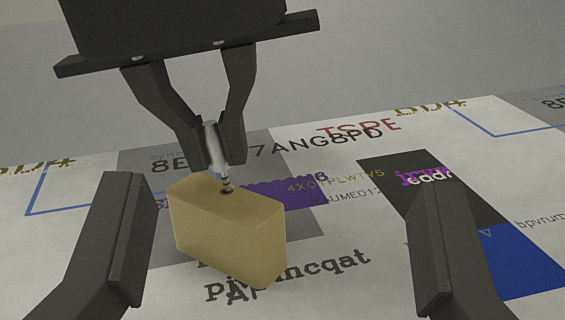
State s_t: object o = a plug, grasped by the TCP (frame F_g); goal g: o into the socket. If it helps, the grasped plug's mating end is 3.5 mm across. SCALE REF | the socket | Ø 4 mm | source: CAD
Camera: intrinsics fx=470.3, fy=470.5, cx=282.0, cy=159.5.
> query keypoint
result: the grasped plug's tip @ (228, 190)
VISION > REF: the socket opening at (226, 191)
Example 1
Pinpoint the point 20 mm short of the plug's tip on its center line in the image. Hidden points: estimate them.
(218, 156)
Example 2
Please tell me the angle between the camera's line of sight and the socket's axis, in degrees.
59
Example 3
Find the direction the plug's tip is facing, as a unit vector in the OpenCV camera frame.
[0.18, 0.86, 0.47]
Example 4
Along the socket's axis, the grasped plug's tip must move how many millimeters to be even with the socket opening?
0.3 mm
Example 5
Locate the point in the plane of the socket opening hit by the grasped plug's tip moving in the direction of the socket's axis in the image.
(228, 191)
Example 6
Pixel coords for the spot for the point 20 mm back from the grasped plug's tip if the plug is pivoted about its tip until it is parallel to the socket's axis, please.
(224, 155)
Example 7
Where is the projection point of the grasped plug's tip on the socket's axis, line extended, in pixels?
(226, 190)
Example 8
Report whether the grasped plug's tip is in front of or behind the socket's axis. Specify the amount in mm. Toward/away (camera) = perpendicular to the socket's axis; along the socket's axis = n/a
0.2 mm behind
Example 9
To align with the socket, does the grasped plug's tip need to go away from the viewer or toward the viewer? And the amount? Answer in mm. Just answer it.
0.2 mm toward
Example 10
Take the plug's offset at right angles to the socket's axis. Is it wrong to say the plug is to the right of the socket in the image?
No
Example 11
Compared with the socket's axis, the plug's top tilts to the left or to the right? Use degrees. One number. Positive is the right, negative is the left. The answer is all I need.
-8
